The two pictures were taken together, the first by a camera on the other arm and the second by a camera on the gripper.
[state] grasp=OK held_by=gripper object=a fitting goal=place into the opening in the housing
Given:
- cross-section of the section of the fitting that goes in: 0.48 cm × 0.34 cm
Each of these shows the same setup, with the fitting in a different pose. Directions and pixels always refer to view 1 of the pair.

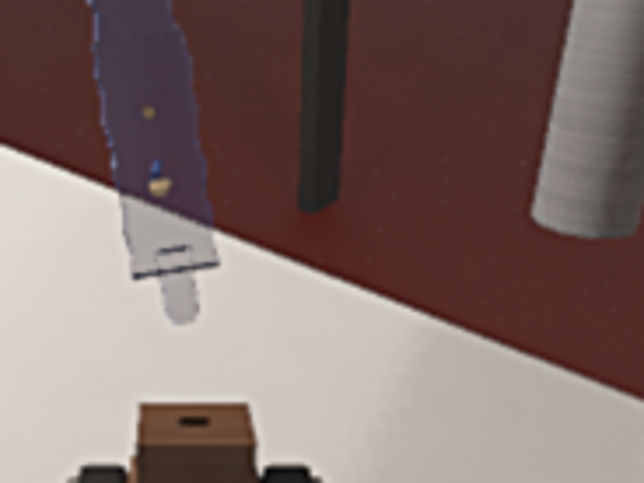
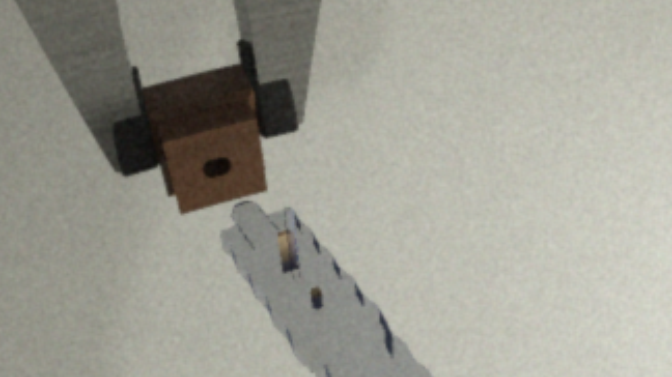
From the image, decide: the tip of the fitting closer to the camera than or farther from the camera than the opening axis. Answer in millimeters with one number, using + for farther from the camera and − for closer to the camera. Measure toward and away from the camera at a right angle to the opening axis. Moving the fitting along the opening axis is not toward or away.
-0.1
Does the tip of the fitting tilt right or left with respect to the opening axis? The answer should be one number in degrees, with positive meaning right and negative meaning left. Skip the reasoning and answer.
9
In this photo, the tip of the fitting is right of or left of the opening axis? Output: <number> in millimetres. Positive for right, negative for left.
-1.6
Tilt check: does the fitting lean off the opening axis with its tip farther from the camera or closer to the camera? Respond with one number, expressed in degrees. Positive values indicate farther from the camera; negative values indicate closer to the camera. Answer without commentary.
1
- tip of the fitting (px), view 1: (184, 322)

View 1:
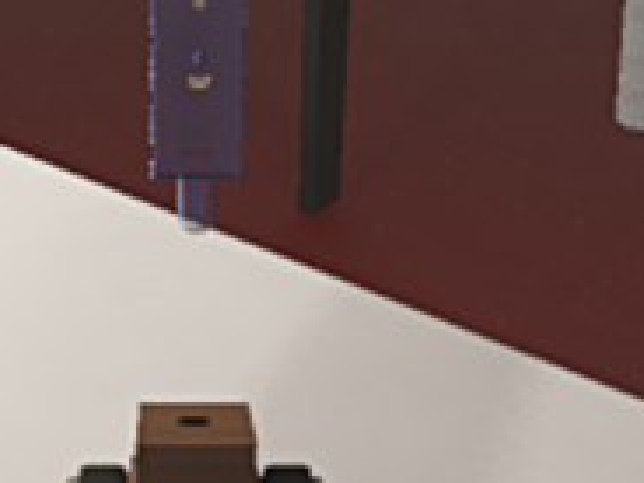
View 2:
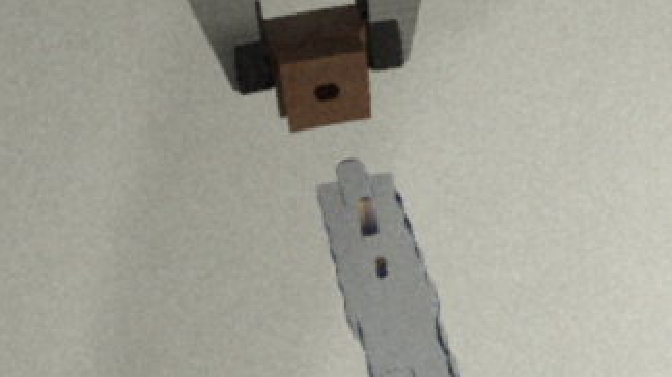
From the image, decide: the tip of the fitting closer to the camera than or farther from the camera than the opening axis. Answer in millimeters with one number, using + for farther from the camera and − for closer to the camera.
0.0
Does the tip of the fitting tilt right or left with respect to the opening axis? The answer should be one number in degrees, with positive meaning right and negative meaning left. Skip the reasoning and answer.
0
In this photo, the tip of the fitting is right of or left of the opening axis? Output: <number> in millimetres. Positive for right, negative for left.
0.0
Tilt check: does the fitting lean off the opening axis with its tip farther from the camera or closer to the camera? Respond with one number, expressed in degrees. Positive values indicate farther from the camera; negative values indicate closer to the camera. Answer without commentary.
0
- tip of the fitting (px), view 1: (196, 230)

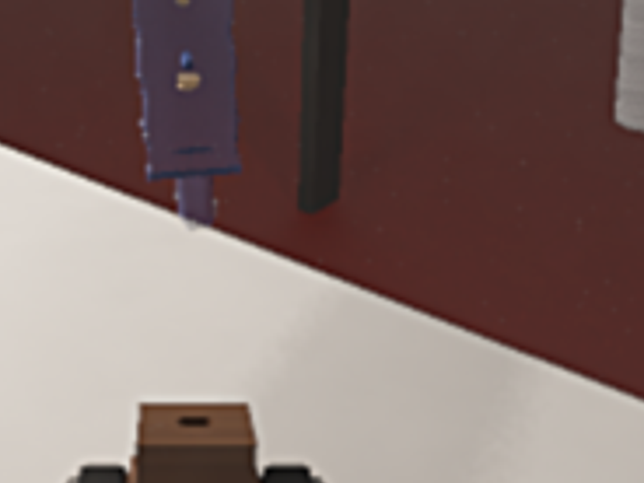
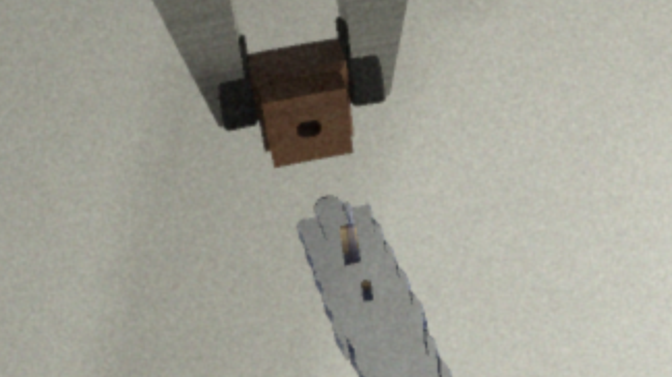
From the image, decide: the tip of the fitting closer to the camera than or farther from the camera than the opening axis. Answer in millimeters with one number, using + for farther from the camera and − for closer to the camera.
-1.4
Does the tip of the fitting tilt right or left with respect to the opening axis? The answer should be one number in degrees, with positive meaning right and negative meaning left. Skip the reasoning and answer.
4
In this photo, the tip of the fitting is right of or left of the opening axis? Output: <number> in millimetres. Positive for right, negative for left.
0.2
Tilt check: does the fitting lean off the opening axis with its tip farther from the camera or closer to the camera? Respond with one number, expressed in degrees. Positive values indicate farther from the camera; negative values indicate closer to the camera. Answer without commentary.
6
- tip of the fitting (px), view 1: (197, 227)

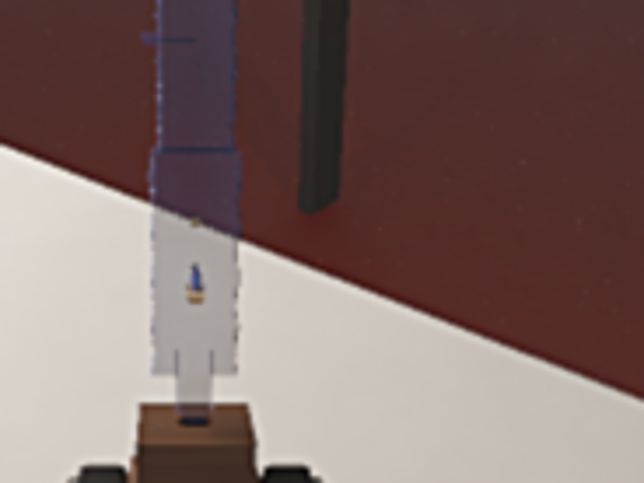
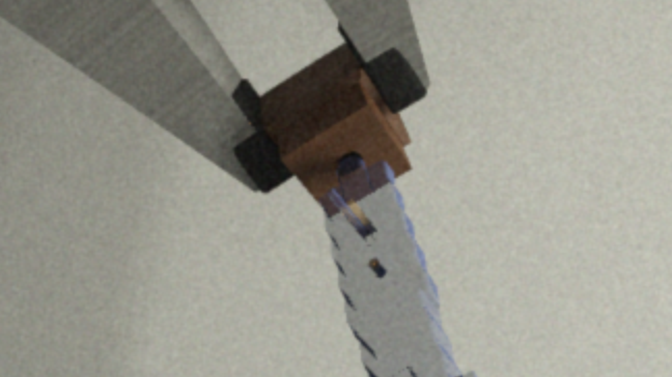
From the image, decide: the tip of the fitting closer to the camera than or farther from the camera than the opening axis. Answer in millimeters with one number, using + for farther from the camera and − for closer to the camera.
0.0
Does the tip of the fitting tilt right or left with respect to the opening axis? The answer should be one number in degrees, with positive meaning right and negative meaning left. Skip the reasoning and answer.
0
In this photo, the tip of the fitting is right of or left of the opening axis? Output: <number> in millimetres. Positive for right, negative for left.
-0.2
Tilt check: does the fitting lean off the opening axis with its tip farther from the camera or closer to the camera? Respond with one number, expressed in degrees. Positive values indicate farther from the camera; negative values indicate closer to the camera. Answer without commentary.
0
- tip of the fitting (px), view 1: (193, 420)

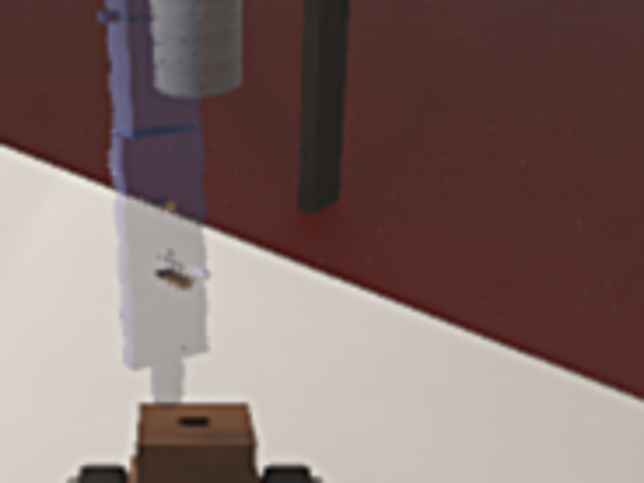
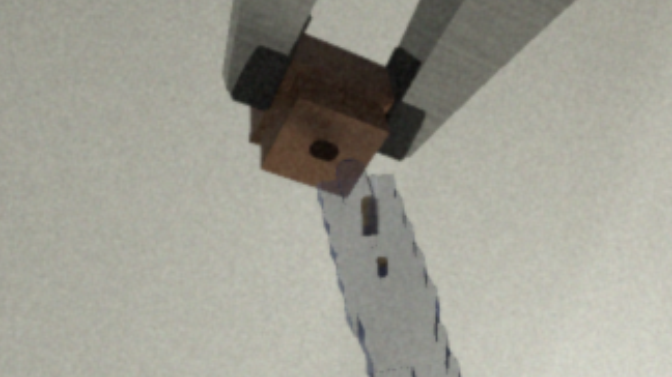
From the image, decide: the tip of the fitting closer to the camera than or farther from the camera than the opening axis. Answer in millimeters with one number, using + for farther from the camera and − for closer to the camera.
-0.9
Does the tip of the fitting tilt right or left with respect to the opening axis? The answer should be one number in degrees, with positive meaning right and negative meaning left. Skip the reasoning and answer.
2
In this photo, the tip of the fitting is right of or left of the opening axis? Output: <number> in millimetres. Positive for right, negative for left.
-3.8
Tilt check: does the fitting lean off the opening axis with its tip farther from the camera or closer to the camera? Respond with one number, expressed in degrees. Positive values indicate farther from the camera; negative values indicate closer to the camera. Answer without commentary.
5
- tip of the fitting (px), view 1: (167, 404)
